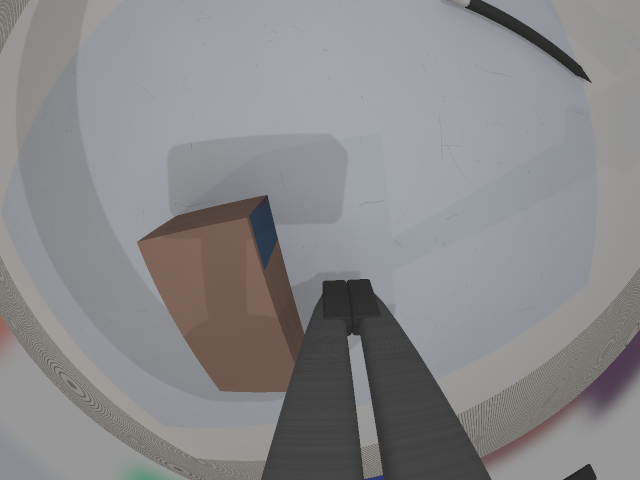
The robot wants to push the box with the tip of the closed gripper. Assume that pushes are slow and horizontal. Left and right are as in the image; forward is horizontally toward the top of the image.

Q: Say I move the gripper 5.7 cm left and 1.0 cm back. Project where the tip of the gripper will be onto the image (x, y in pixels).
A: (228, 302)

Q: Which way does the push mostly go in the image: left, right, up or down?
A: left

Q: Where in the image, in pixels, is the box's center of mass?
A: (236, 308)

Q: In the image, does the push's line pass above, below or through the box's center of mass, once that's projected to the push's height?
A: Through it

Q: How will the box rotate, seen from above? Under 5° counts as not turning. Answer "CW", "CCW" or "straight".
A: straight

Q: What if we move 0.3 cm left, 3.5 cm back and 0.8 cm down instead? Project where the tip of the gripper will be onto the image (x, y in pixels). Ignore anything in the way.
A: (336, 332)

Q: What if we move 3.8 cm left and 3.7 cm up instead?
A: (243, 346)
